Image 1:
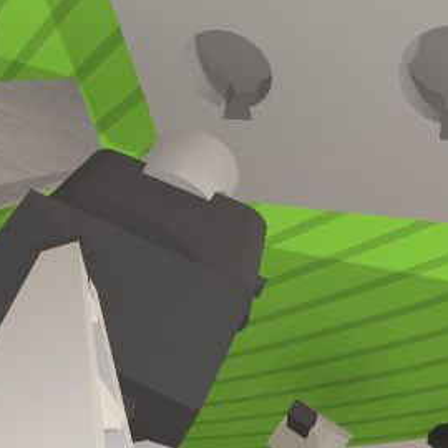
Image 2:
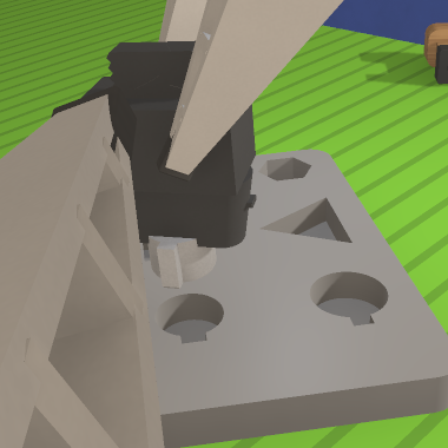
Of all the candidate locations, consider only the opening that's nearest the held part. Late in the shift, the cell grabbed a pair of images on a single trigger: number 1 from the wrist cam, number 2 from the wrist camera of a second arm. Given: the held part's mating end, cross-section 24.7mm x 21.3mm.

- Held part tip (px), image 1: (196, 161)
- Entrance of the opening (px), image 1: (225, 71)
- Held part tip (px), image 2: (184, 264)
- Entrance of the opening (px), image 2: (189, 313)
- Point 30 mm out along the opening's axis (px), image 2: (182, 241)
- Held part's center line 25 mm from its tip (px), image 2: (175, 197)
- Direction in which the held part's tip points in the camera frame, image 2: [0.11, 0.87, 0.48]
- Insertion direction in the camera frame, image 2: [0.08, 0.87, 0.48]
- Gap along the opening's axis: 25.8 mm
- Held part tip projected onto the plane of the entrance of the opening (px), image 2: (190, 327)
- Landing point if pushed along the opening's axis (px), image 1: (229, 95)

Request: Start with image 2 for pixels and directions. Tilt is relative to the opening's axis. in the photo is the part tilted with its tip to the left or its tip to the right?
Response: right

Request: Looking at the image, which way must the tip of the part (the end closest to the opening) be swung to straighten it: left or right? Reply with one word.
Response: left

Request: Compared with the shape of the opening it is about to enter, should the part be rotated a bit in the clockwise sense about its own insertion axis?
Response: No

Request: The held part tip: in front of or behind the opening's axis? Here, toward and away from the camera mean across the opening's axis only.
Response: In front

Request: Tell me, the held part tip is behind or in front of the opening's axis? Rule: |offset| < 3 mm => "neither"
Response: In front
